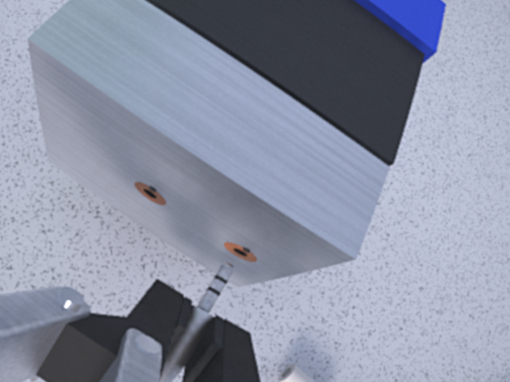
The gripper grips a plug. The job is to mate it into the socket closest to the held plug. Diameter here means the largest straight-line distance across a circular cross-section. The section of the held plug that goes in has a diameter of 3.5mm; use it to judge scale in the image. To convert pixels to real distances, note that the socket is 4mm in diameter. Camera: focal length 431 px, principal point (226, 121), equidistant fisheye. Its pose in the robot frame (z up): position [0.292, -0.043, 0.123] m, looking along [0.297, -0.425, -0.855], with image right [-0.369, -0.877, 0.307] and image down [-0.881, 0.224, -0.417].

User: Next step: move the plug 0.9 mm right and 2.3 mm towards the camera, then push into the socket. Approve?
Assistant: Not yet. Tilt the plug's rear end 2.4 degrees towards the camera, pivoting on its tip. Then make that move, and guide it straight in.
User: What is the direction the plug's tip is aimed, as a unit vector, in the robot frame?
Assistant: [0.61, -0.79, 0.04]
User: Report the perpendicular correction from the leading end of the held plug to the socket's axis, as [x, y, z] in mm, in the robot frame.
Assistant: [-0.3, -0.2, 2.4]
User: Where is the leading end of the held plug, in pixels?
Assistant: (229, 264)
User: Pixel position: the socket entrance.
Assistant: (240, 252)
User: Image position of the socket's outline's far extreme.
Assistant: (239, 254)
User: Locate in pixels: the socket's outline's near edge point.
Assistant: (241, 250)
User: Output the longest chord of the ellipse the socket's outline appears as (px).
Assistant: 16 px
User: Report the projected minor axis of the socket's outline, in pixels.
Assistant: 5 px
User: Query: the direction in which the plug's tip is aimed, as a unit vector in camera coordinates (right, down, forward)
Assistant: [0.49, -0.73, 0.48]
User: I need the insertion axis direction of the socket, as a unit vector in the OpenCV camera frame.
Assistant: [0.47, -0.72, 0.52]
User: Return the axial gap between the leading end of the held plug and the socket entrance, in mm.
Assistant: 3.7 mm
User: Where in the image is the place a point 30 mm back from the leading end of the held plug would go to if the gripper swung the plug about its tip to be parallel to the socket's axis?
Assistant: (170, 365)
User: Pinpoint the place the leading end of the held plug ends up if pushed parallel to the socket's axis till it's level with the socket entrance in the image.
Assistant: (236, 252)
